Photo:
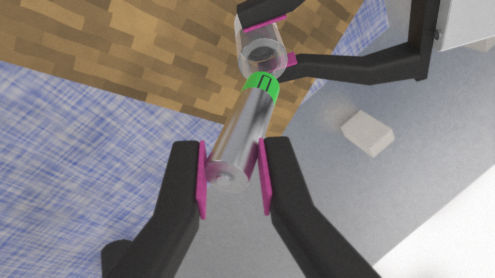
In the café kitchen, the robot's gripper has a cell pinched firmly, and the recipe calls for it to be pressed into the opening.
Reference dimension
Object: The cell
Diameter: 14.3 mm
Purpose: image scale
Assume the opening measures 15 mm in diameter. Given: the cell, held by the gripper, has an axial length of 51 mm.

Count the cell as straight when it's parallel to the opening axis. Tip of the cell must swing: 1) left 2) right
1
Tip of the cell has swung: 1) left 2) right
2
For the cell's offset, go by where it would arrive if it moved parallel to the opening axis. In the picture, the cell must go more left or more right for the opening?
More right
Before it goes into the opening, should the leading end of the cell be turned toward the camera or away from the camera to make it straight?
toward
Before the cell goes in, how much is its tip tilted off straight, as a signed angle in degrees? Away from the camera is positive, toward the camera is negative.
+5.3°
